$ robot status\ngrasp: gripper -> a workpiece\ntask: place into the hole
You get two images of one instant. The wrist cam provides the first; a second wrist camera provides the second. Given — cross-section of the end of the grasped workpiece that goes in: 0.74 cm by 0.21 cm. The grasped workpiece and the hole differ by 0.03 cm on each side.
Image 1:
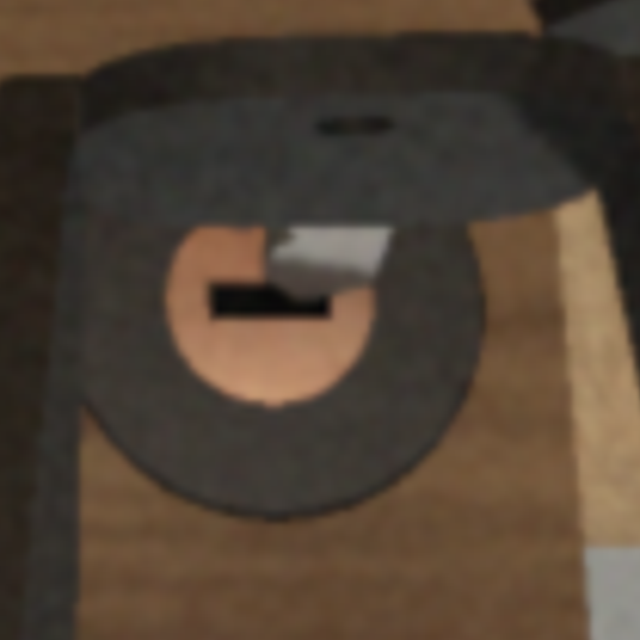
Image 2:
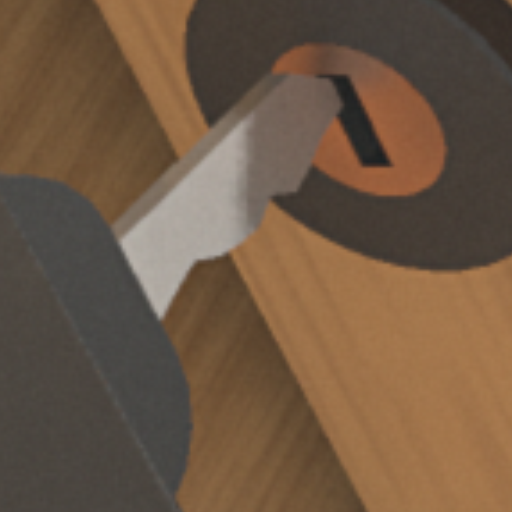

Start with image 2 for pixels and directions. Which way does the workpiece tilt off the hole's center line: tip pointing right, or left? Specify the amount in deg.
3° right

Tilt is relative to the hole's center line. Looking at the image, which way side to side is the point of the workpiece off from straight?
Right

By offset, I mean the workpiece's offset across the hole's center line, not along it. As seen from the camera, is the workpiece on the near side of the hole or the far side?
near

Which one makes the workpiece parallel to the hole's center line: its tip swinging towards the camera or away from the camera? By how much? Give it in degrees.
1° away
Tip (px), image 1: (309, 281)
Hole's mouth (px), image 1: (269, 299)
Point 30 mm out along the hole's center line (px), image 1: (276, 215)
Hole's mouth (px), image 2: (355, 120)
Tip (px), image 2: (325, 92)
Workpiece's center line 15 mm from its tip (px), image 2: (196, 220)
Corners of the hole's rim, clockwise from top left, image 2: (315, 74), (348, 73), (394, 166), (361, 166)
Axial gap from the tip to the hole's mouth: 0.2 mm
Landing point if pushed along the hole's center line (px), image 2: (326, 90)
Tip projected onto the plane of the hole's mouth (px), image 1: (309, 282)
